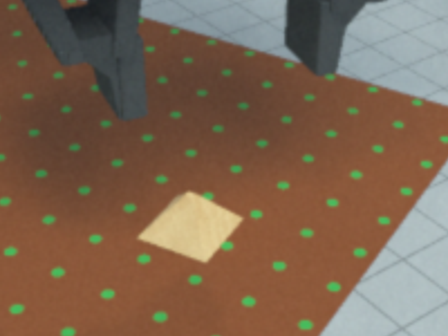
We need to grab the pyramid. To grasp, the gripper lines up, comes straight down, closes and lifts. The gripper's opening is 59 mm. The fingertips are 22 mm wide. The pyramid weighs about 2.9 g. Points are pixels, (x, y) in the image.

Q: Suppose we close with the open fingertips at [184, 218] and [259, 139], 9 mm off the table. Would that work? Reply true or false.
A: false
